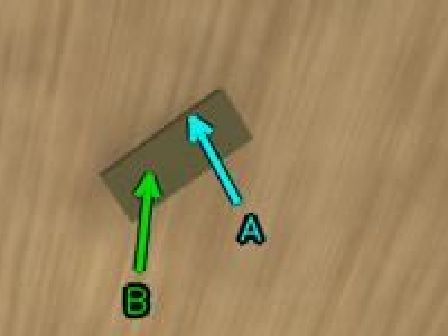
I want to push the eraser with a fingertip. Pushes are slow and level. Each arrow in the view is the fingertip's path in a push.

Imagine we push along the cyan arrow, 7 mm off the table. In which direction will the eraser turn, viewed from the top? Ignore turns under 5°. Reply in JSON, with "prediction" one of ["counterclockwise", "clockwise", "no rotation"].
{"prediction": "counterclockwise"}

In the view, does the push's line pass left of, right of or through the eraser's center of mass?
Right of it
